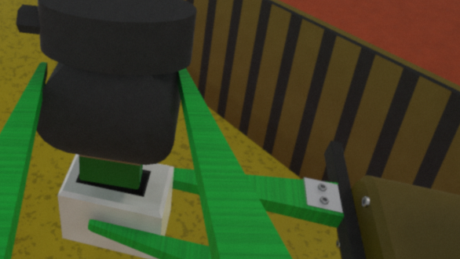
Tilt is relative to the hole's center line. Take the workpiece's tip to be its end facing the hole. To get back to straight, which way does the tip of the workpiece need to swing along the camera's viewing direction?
Away from the camera
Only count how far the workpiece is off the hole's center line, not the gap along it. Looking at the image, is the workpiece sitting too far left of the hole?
Yes
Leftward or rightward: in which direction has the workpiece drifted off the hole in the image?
Leftward
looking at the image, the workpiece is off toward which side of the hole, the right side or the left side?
the left side
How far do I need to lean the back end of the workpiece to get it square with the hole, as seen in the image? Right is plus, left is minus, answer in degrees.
-2°
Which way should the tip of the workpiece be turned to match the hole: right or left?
Right
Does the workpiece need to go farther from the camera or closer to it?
Farther from the camera, by 7 mm.
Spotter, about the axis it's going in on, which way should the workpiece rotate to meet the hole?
Clockwise
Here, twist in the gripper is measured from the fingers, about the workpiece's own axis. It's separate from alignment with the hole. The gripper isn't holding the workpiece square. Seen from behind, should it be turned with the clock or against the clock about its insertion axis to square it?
It should be turned against the clock.
